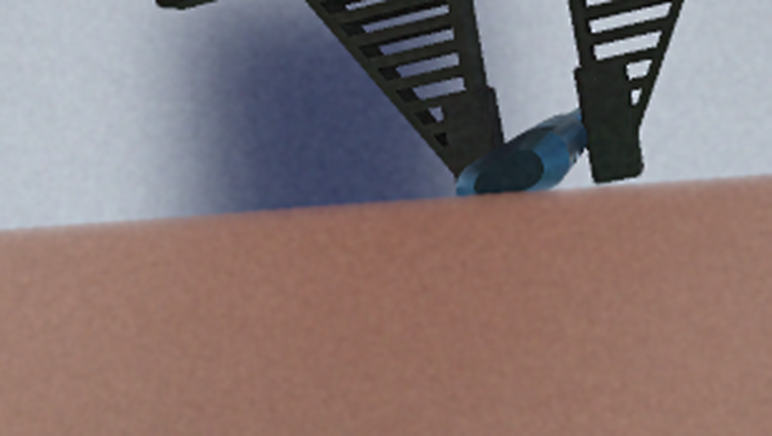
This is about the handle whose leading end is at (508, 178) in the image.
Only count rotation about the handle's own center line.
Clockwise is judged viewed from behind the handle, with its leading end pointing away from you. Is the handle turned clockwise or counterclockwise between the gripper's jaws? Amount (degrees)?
clockwise, 19 degrees
